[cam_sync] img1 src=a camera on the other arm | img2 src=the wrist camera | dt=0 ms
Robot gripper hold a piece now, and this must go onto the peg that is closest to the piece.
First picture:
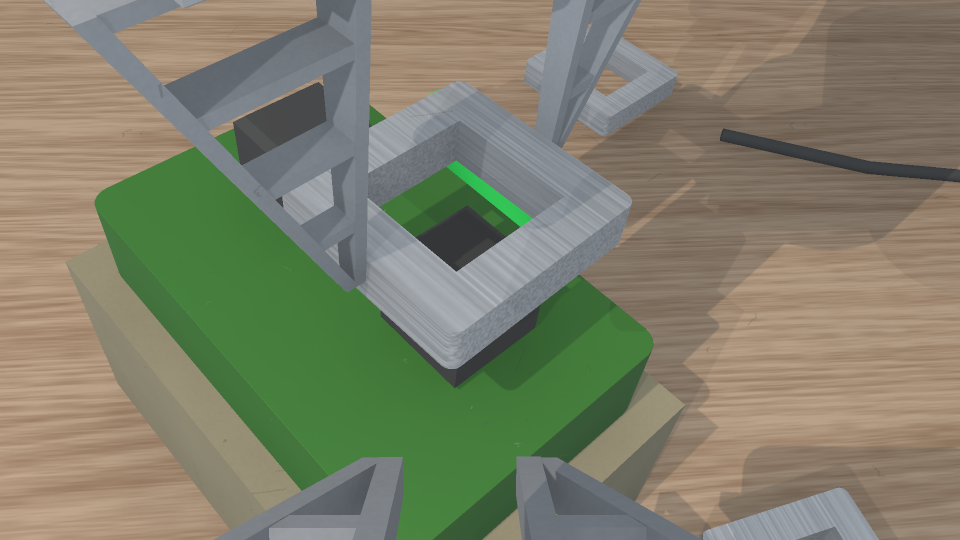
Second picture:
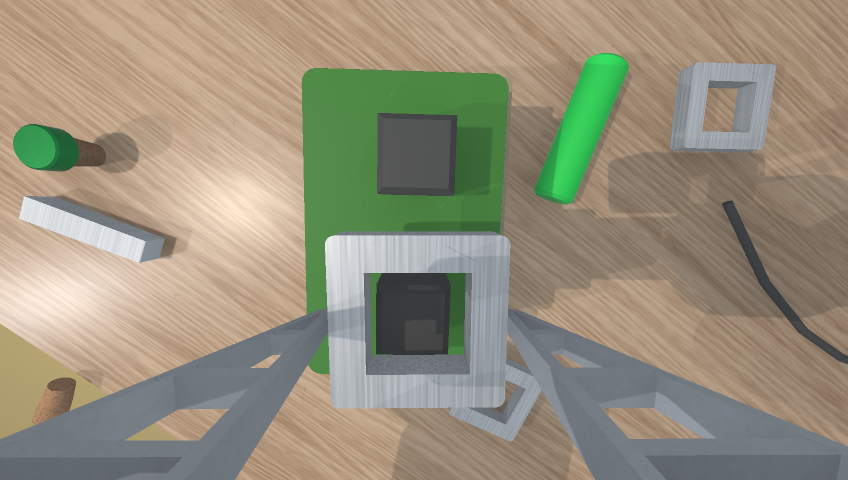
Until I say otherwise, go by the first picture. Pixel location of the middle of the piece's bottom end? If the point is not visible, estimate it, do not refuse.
(454, 229)
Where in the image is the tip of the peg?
(465, 258)
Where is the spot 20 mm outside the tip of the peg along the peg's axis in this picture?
(473, 185)
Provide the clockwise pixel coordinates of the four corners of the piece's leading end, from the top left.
(280, 219), (457, 118), (624, 239), (450, 375)
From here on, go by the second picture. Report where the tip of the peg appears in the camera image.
(412, 323)
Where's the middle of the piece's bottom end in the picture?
(418, 310)
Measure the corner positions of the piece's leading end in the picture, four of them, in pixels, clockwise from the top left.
(335, 231), (499, 231), (494, 384), (341, 385)
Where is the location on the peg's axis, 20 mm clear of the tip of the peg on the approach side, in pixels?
(410, 355)
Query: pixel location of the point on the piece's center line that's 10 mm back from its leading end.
(418, 323)
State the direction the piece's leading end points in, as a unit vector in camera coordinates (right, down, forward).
[-0.01, -0.12, 0.99]
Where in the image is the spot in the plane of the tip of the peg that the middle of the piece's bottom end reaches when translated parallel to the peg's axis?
(418, 307)
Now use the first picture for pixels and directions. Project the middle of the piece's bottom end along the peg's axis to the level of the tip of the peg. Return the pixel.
(453, 239)
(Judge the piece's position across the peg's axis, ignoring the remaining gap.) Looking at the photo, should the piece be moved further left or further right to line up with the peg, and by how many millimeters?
Further right, 2.7 mm
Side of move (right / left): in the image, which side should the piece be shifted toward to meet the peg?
Right
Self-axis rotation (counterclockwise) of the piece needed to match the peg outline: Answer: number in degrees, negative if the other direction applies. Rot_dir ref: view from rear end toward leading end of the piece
-1
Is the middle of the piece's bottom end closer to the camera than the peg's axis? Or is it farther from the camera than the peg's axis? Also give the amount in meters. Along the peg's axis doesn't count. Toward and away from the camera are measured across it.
Farther, 0.0047 m
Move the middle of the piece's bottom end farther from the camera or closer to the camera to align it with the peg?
Closer
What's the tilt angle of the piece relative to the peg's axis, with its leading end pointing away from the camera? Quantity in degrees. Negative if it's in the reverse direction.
0
